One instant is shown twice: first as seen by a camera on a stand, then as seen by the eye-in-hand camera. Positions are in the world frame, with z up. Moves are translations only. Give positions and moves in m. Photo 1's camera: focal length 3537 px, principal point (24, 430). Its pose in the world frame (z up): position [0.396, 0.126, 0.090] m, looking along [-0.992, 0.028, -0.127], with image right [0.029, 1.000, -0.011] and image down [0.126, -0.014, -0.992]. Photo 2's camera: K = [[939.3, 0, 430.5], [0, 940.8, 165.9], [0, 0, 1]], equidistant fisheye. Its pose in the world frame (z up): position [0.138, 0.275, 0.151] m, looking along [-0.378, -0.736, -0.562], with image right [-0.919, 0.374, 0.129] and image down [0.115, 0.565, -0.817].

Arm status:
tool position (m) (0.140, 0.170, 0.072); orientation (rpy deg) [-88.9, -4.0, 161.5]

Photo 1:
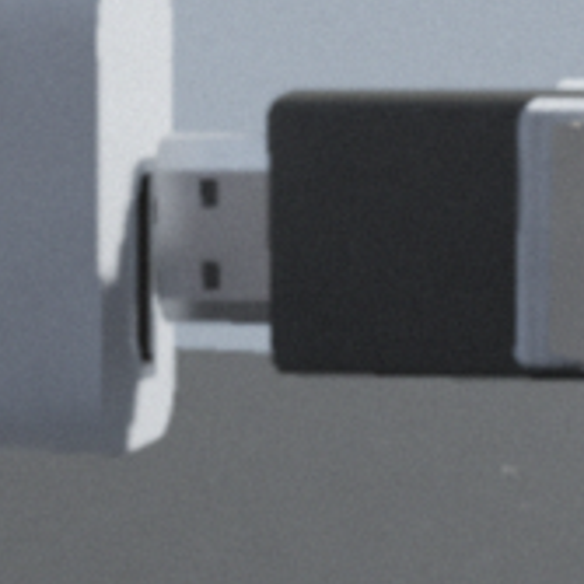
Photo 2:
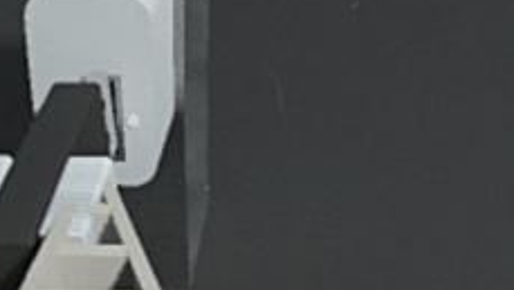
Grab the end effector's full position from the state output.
(0.140, 0.170, 0.072)

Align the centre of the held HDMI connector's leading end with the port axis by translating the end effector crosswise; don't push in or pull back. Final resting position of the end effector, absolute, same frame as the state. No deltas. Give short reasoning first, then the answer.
Now at (0.140, 0.170, 0.072)
Move by (0.000, 0.000, -0.003)
x: 0.140 + 0.000 = 0.140
y: 0.170 + 0.000 = 0.170
z: 0.072 - 0.003 = 0.069
Final answer: (0.140, 0.170, 0.069)

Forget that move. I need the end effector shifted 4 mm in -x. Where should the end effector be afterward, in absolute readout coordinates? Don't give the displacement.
(0.136, 0.170, 0.072)
